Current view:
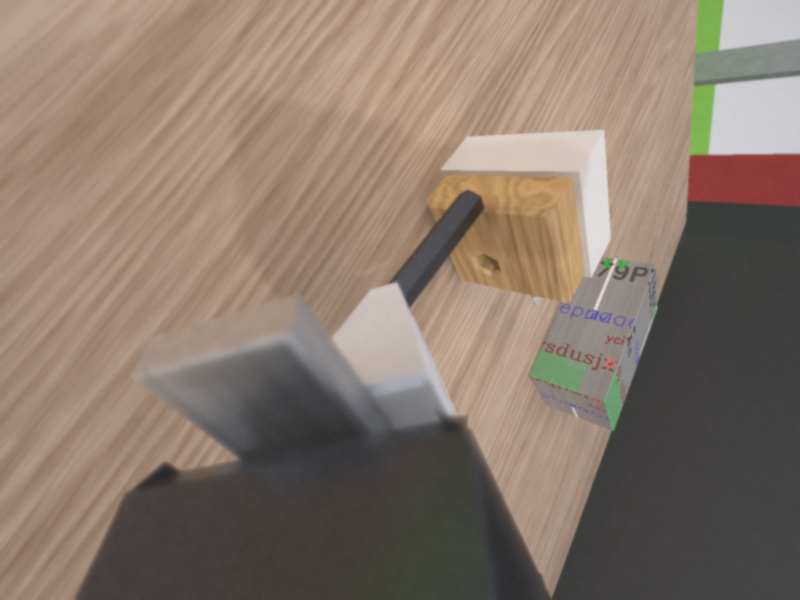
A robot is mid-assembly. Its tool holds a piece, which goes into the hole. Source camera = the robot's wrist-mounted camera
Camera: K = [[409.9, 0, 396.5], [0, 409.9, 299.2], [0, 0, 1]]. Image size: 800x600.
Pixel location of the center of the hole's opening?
(486, 264)
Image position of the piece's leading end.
(472, 199)
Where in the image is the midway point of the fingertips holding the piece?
(394, 305)
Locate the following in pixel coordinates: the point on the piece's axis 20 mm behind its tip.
(438, 244)
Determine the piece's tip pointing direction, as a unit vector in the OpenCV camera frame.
[0.57, -0.74, 0.35]
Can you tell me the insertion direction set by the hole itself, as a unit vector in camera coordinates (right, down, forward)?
[0.54, -0.74, 0.39]
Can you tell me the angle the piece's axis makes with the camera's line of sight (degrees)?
52
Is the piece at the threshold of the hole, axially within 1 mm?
yes
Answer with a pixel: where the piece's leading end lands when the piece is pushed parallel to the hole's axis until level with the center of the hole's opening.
(473, 199)
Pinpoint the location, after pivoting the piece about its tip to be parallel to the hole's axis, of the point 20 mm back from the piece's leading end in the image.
(440, 244)
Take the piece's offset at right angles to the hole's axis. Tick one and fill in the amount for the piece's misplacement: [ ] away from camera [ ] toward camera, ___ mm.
Toward camera, 26 mm
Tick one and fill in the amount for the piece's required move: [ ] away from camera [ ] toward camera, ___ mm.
Away from camera, 26 mm
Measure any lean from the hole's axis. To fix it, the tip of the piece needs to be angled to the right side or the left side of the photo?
It needs to be angled to the left side.
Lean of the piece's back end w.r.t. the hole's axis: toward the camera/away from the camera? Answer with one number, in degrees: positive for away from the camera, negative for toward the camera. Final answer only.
+2
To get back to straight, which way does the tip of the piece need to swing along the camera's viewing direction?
Away from the camera
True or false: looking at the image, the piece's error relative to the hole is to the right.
False
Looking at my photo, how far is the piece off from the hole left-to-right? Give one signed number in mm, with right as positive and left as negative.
-16 mm
